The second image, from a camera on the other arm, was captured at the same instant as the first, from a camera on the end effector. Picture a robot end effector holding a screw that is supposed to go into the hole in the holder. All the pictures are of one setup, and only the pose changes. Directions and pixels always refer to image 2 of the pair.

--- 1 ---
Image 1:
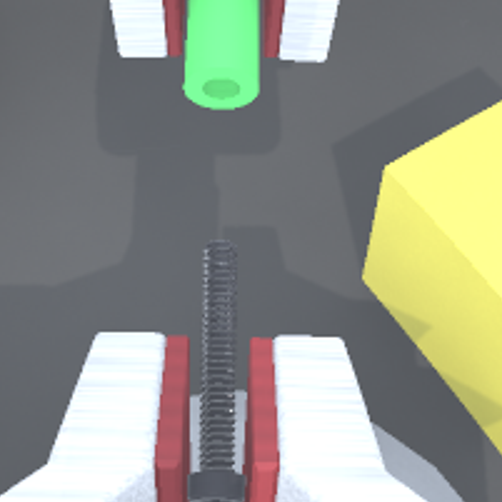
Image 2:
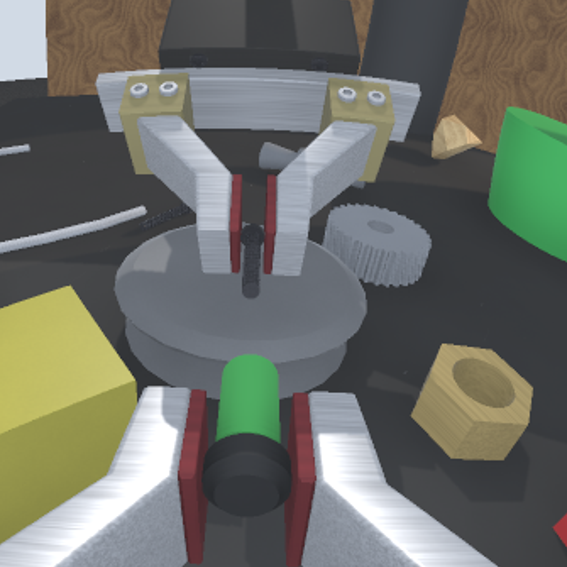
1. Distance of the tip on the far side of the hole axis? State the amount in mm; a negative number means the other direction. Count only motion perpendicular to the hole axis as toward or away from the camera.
-4.1
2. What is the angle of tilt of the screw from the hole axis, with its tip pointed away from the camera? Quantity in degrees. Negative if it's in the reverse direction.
4
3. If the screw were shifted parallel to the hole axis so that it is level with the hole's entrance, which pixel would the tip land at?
[248, 358]
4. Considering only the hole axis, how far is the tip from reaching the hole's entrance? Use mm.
25.4 mm

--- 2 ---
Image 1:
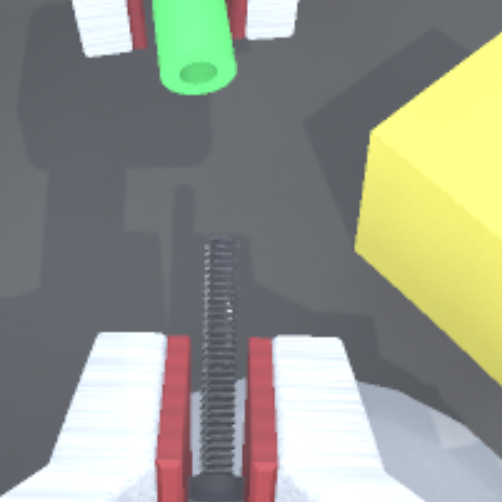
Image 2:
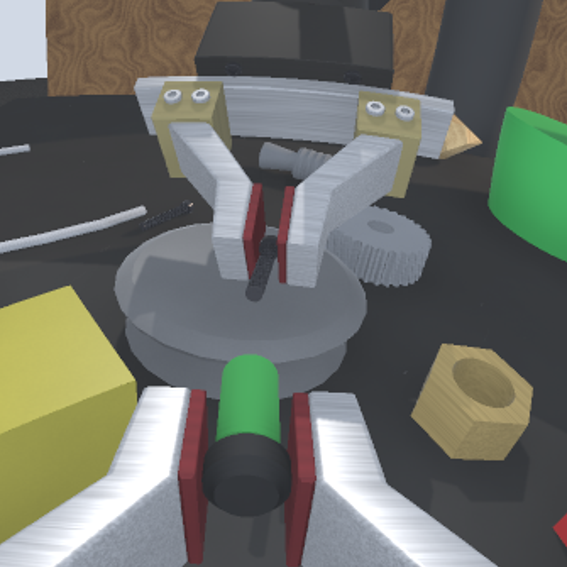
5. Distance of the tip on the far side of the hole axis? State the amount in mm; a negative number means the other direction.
-3.0
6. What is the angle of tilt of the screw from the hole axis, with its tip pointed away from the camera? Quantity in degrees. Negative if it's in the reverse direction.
0
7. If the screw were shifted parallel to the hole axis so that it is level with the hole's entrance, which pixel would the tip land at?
[251, 363]
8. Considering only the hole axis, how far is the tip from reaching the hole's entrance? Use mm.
26.4 mm

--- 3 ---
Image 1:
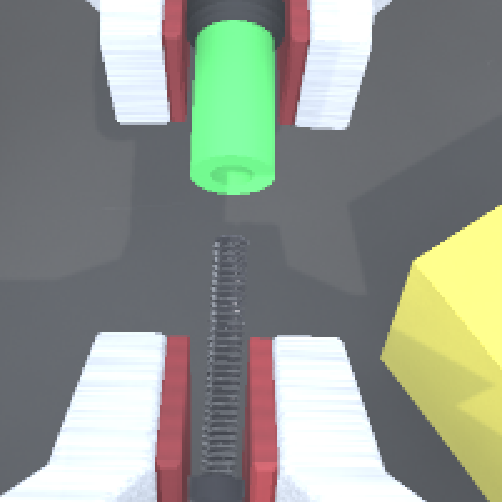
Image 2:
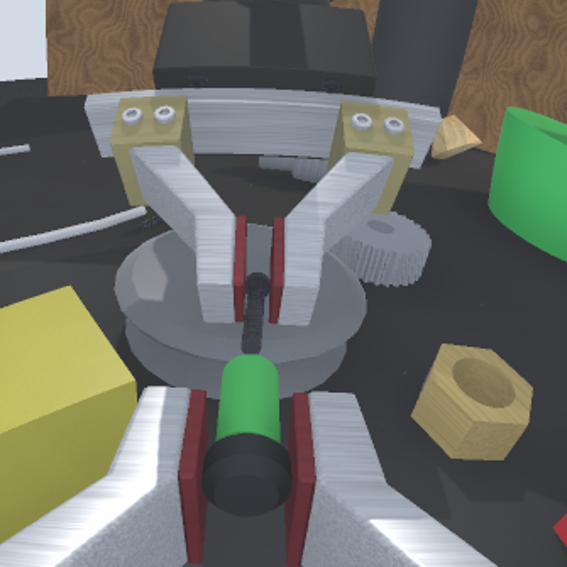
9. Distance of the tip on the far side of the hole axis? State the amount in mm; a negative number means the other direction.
-0.5
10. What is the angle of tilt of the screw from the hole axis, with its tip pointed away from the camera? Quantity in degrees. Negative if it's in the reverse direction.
-1
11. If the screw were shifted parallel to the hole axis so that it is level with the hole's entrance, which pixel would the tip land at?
[249, 375]
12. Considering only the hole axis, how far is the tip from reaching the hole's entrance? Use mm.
8.7 mm

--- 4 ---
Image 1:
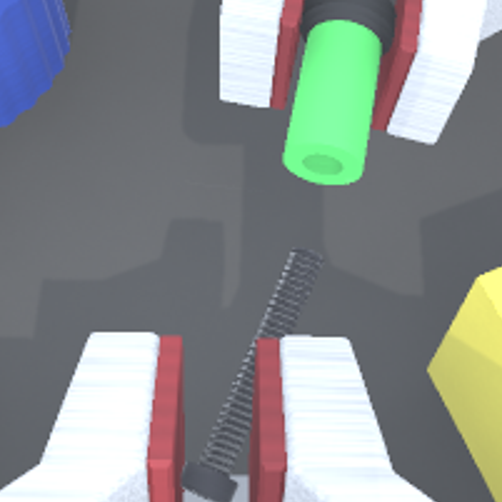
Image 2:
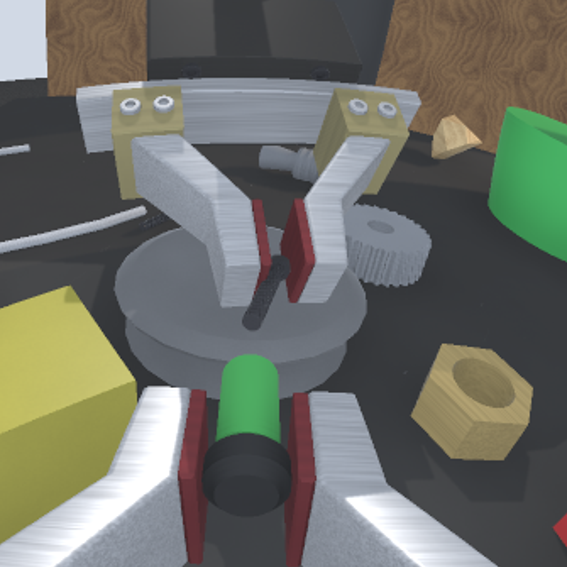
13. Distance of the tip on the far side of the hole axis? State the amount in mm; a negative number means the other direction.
-3.1
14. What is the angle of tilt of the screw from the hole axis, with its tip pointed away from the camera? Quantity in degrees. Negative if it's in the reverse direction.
-1
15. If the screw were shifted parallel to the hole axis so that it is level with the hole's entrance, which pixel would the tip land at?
[249, 363]
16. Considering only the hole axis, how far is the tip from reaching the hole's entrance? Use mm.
13.8 mm

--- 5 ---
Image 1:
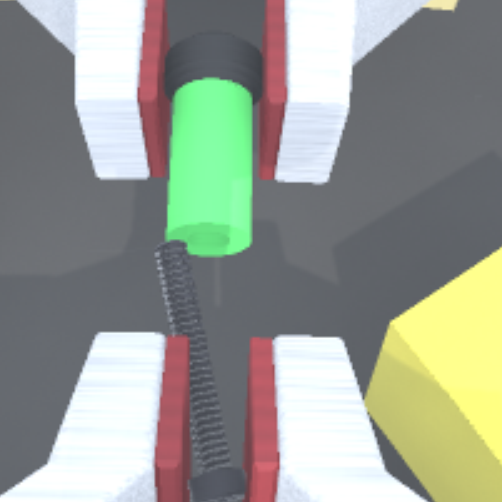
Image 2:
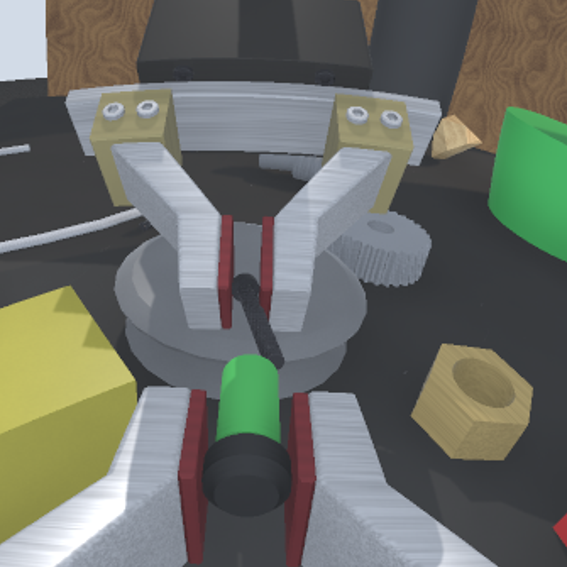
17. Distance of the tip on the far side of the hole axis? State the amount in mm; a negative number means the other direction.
-1.8
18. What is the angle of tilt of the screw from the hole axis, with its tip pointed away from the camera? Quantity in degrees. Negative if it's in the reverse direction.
3
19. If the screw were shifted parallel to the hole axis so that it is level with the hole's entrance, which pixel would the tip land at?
[274, 369]
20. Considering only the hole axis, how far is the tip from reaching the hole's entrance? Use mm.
1.8 mm
